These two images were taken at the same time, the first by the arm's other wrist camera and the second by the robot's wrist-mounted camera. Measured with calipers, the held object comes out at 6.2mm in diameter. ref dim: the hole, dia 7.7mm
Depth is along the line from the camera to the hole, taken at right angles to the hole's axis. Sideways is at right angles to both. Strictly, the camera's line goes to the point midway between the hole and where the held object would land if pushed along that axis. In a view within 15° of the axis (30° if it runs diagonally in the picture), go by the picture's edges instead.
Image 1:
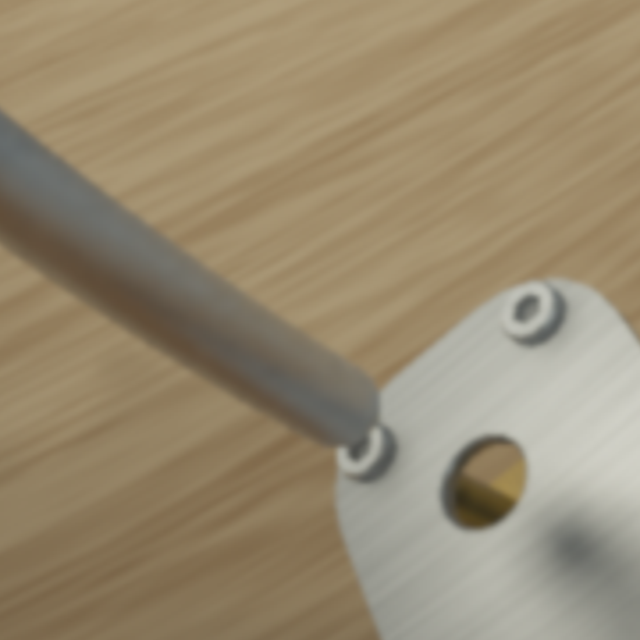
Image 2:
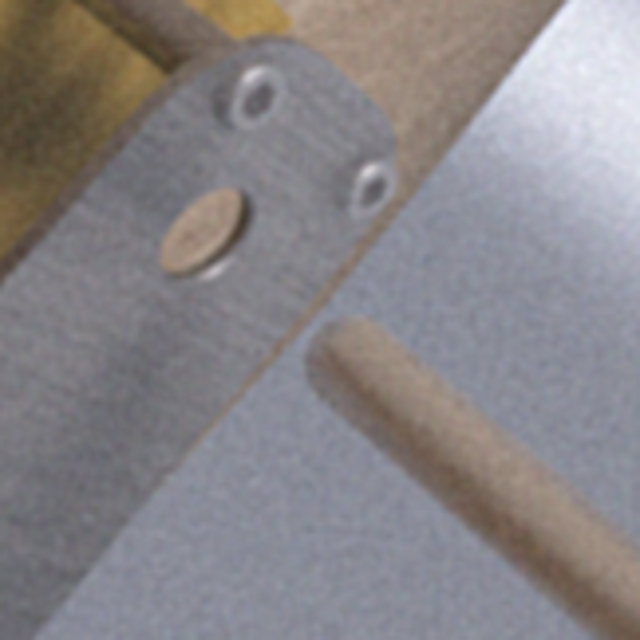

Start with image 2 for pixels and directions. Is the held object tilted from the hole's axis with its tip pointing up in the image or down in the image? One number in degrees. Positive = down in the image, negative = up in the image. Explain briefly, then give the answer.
Tip at [322, 336]
20 mm back along its center line: [523, 509]
If it were straight, that would be at [523, 509]
The difference has a component of 0.2 px up in the image
At about 16.8 px/mm, that's 0.2 / 16.8 = 0.0 mm
Its back end leans asin(0.0 / 20) = 0° that way
Final answer: 0
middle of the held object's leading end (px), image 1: [365, 421]
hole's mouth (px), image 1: [482, 482]
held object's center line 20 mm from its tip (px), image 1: [142, 281]
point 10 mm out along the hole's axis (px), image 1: [397, 435]
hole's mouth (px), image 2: [209, 236]
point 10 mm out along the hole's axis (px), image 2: [295, 309]
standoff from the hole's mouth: 13.3 mm
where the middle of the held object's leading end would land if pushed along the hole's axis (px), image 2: [206, 237]
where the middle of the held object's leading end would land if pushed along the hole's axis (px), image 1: [481, 485]

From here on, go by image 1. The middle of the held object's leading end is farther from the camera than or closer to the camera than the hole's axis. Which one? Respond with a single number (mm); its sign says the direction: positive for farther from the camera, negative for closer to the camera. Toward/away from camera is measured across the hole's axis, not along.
-0.1
